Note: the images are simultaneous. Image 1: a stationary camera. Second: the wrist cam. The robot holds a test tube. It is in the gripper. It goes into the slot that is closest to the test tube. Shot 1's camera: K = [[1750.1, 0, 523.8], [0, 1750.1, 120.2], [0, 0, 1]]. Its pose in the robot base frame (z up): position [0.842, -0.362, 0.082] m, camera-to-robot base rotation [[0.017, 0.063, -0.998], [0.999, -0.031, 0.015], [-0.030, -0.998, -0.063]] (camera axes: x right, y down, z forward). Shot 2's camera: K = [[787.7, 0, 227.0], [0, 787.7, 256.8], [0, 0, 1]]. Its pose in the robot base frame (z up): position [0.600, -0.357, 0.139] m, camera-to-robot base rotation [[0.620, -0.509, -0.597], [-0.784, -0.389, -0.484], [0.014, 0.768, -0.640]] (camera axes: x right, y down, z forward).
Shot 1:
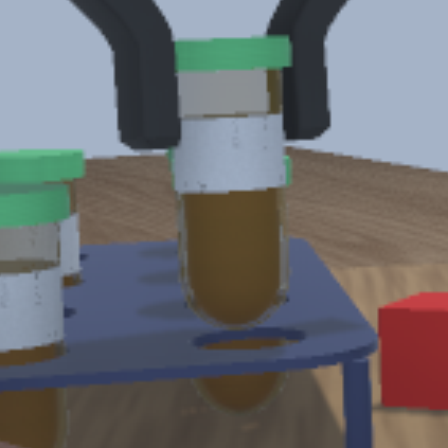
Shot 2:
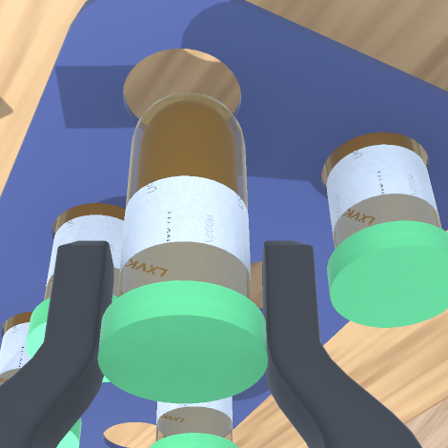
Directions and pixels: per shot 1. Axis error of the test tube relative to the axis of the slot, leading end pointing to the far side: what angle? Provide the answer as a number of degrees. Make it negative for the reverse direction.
-1

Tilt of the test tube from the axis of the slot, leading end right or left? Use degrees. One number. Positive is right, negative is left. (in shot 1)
1

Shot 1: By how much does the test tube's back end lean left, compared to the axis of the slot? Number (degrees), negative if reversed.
1

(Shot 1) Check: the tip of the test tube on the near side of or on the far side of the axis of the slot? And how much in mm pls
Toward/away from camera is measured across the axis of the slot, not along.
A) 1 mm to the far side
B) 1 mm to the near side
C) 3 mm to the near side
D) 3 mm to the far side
A

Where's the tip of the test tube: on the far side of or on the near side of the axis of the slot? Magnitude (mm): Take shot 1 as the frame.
Far side, 1 mm

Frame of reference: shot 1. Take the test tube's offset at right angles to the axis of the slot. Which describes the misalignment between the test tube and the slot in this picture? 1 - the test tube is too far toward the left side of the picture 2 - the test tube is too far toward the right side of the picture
1

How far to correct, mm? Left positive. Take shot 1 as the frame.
-2 mm
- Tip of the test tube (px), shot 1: [237, 328]
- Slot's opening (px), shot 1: [249, 338]
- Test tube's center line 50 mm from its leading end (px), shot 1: [224, 56]
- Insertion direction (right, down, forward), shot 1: [0.03, 1.00, 0.06]
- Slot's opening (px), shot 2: [182, 98]
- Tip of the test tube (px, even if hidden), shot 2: [189, 112]
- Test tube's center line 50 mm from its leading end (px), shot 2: [183, 343]
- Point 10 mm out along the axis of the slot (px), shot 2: [181, 134]
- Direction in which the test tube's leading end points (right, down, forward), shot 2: [-0.01, -0.78, 0.62]
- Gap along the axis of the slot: 2 mm
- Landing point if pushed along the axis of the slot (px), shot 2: [189, 106]
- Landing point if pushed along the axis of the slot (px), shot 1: [238, 338]

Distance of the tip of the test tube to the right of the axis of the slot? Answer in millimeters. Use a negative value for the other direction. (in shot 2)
1

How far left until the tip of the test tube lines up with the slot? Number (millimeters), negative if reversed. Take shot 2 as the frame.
1
